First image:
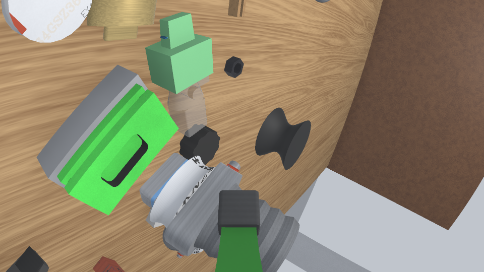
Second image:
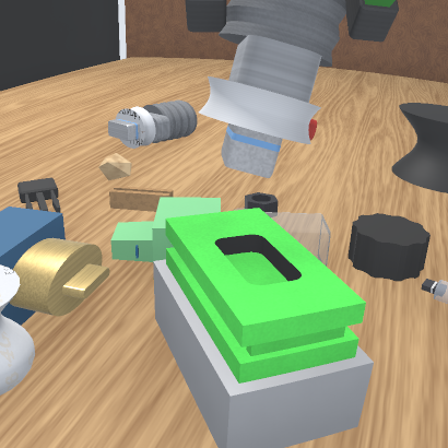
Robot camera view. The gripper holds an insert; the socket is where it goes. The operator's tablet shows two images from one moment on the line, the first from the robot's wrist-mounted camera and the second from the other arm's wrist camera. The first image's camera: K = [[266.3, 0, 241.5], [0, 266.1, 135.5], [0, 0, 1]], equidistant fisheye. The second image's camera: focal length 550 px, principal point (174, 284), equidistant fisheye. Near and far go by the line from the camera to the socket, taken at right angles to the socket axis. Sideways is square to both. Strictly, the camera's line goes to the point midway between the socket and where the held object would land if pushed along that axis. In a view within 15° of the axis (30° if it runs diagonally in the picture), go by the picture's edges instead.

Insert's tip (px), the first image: (158, 176)
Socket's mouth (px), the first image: (125, 161)
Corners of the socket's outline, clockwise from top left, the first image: (135, 131), (150, 146), (116, 189), (98, 177)
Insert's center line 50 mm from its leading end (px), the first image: (251, 237)
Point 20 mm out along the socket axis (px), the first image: (147, 180)
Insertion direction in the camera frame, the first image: [-0.79, -0.41, 0.45]
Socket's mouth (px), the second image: (256, 257)
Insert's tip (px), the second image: (243, 165)
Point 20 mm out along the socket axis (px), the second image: (259, 189)
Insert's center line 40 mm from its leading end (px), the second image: (283, 21)
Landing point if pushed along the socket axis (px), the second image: (240, 251)
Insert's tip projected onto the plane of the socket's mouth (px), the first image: (128, 151)

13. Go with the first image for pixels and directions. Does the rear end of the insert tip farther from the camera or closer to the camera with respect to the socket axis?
Farther

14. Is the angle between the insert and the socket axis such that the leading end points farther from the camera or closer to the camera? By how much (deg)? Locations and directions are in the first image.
Closer, 16°

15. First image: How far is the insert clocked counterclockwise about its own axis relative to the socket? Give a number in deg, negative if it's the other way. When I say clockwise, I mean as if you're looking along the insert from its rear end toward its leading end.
-19

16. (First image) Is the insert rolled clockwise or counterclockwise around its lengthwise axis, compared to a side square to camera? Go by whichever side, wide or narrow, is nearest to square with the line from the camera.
Clockwise
